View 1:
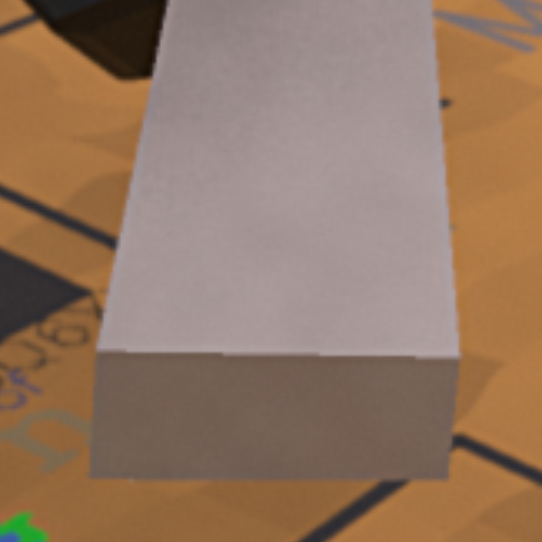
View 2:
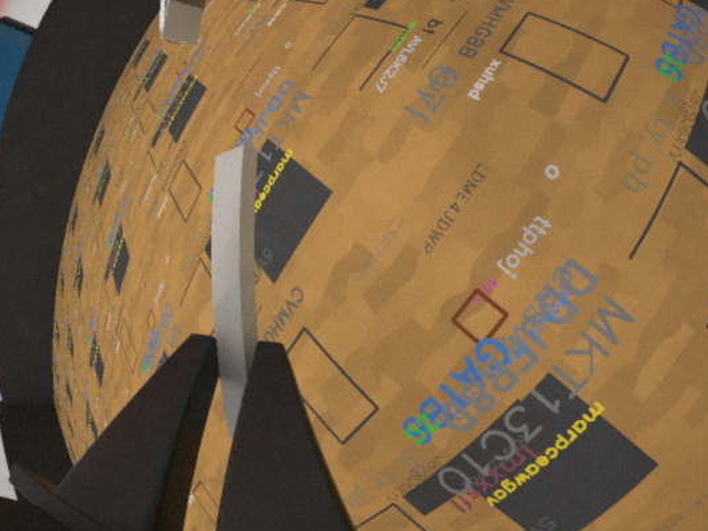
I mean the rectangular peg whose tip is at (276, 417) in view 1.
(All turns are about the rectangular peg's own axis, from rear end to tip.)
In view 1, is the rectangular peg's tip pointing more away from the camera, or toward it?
Toward

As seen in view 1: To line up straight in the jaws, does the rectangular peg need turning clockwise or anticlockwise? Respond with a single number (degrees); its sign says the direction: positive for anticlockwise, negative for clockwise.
28

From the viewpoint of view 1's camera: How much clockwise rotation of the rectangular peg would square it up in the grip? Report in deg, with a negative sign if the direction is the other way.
-28

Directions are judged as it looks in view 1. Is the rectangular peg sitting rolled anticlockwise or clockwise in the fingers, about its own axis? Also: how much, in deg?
Clockwise, 28 deg

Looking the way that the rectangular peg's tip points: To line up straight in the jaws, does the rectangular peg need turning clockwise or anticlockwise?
Clockwise
